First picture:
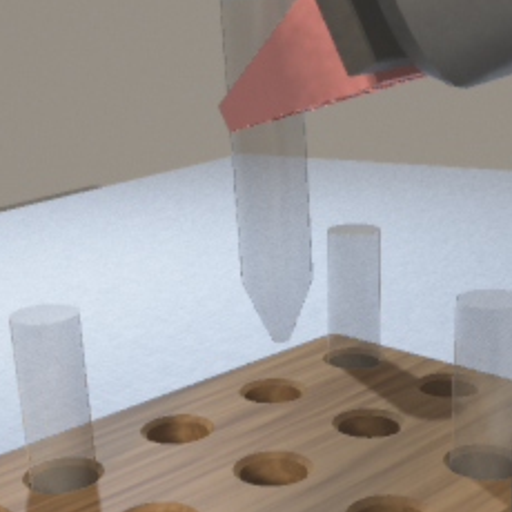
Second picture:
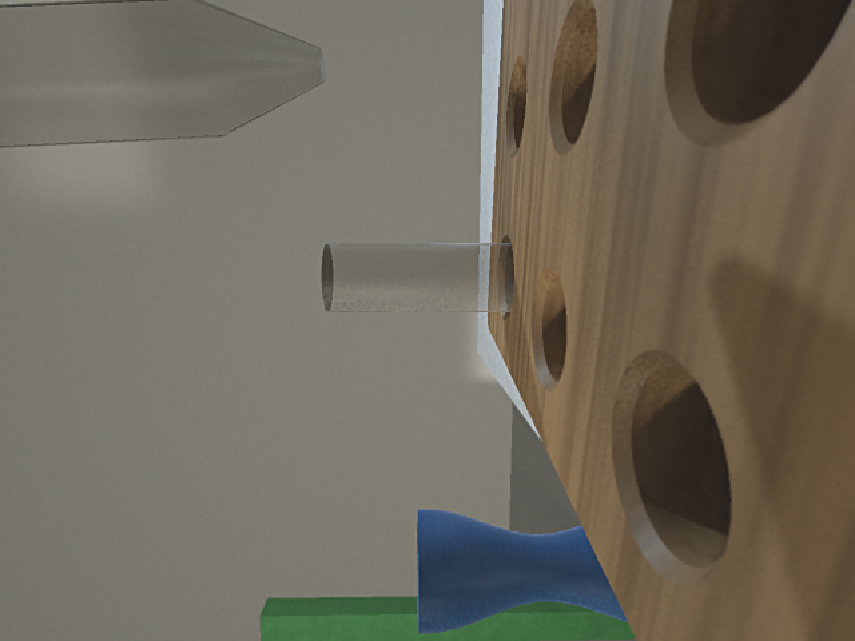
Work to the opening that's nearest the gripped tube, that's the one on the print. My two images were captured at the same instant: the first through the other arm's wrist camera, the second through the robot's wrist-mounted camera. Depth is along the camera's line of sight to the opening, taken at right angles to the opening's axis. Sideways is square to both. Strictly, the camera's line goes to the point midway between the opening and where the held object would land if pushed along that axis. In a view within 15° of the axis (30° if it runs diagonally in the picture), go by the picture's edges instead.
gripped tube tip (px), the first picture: (281, 339)
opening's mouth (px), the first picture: (273, 467)
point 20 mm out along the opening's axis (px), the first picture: (270, 401)
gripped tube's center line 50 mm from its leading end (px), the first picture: (268, 149)
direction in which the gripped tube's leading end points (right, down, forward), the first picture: [0.06, 0.91, 0.40]
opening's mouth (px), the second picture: (569, 80)
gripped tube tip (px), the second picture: (322, 65)
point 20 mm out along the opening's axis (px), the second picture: (443, 78)
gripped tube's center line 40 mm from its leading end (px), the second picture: (48, 78)
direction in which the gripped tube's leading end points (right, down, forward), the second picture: [1.00, -0.06, 0.02]
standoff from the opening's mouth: 38 mm
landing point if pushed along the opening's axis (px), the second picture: (578, 68)
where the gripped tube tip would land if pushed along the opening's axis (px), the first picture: (285, 470)

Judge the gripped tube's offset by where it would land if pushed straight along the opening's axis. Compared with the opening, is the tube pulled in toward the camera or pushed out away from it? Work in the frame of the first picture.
Pulled in

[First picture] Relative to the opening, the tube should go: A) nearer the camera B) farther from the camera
B

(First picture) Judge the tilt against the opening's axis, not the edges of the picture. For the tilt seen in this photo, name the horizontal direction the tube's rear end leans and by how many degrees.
Left, 2°

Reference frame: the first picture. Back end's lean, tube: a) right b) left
b

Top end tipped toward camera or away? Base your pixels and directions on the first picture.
toward

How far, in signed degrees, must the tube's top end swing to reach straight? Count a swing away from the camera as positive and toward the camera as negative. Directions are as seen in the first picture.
+3°

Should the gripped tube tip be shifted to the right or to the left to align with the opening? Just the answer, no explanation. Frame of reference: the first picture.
left
